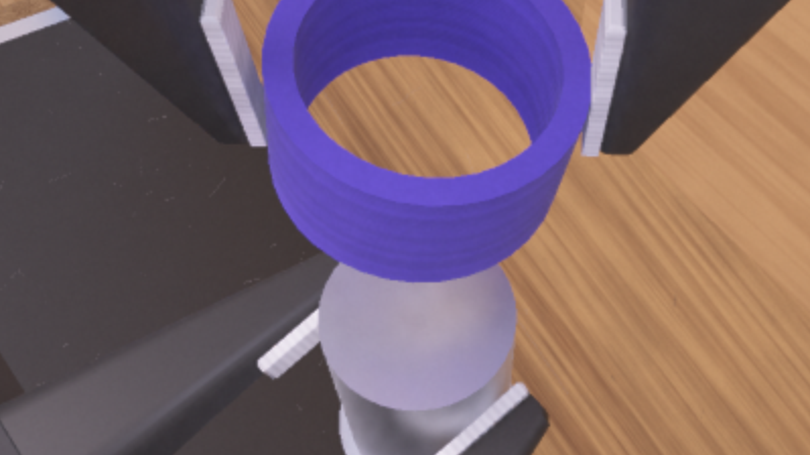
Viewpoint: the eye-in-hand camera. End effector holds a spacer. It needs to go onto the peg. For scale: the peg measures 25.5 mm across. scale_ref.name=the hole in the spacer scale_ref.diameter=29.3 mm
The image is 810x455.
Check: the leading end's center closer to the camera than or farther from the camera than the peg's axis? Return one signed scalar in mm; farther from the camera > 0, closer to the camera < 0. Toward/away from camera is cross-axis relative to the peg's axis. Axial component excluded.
15.5
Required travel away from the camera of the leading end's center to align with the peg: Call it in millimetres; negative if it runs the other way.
-15.5
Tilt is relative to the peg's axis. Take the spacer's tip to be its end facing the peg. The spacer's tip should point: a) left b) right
b
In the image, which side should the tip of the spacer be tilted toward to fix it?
Right
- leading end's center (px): (416,152)
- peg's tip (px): (417,314)
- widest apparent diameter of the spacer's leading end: 290 px
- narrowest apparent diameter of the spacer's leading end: 245 px
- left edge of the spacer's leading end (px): (269,156)
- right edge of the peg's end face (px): (515,304)
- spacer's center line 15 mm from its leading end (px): (426,80)
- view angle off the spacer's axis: 32 degrees
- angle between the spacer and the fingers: 9 degrees
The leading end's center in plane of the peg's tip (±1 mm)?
no
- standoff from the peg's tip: 14.2 mm
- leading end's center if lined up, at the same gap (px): (411,266)
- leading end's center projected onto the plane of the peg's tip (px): (421,207)
